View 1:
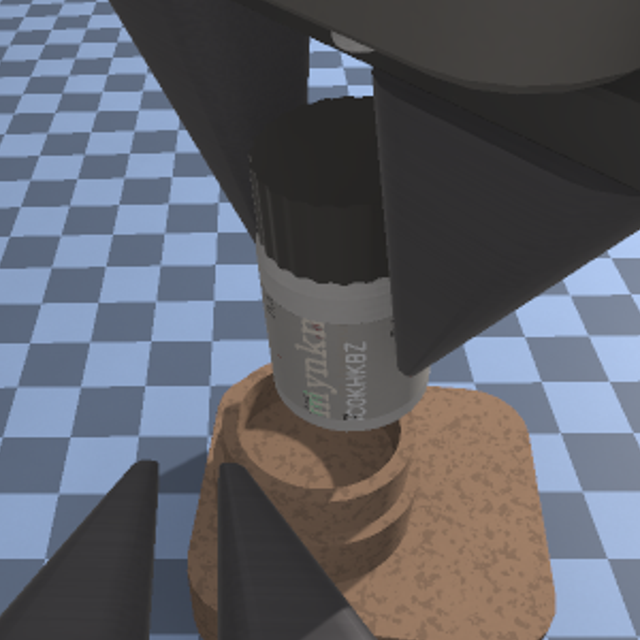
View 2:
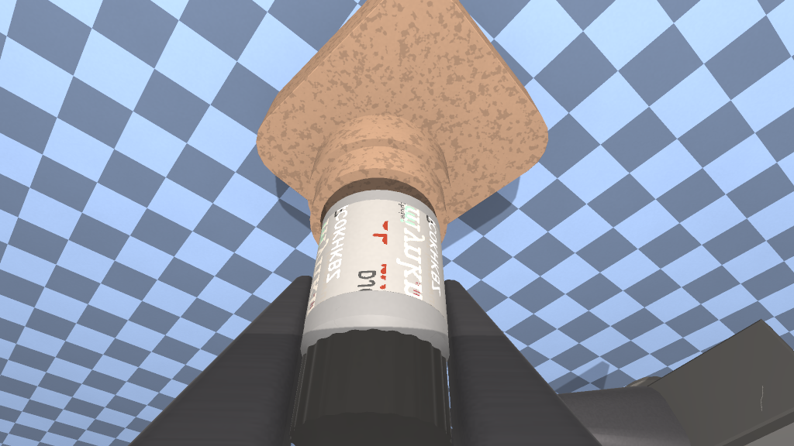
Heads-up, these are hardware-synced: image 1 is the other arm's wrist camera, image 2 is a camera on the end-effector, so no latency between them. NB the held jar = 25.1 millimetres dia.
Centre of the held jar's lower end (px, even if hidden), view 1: (350, 377)
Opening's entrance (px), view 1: (317, 421)
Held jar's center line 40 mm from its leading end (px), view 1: (345, 174)
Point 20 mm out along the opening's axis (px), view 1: (324, 335)
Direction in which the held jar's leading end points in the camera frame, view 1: [0.14, 0.65, 0.74]
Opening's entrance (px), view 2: (378, 226)
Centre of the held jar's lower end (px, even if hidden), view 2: (381, 226)
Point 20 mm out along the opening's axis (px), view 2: (376, 289)
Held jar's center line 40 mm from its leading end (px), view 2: (372, 415)
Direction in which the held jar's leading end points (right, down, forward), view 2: [0.01, -0.72, 0.69]
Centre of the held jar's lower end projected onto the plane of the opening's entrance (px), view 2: (382, 206)
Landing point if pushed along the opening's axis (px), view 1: (346, 407)
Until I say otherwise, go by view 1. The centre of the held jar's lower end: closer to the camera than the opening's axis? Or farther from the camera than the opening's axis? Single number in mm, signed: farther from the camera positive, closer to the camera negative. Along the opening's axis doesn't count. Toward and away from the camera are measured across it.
3.9
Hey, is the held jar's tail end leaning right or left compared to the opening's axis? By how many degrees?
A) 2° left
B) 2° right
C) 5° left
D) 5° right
C
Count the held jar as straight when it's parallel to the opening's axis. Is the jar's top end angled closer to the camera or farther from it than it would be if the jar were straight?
It's angled closer to the camera.
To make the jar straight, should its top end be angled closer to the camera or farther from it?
It should be angled farther from the camera.
